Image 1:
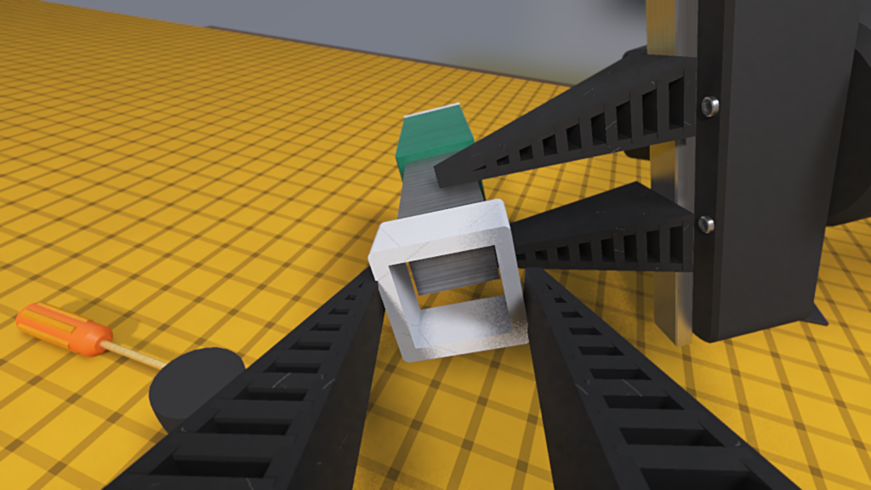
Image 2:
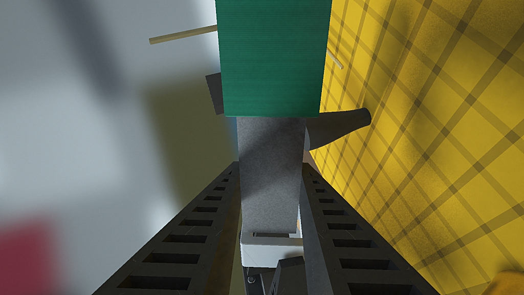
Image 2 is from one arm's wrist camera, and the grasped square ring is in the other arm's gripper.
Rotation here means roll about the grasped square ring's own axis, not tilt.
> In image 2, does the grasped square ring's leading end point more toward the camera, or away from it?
toward
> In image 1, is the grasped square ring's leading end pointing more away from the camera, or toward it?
away
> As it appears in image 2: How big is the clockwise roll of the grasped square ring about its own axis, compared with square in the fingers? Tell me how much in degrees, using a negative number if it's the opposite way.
+13
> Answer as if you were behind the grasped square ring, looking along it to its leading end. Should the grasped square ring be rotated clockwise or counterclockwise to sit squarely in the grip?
clockwise
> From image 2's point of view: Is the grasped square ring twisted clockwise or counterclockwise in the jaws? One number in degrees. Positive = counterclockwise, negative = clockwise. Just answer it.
-13
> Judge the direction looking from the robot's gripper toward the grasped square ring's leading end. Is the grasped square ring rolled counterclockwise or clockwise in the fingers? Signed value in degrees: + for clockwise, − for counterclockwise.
-13
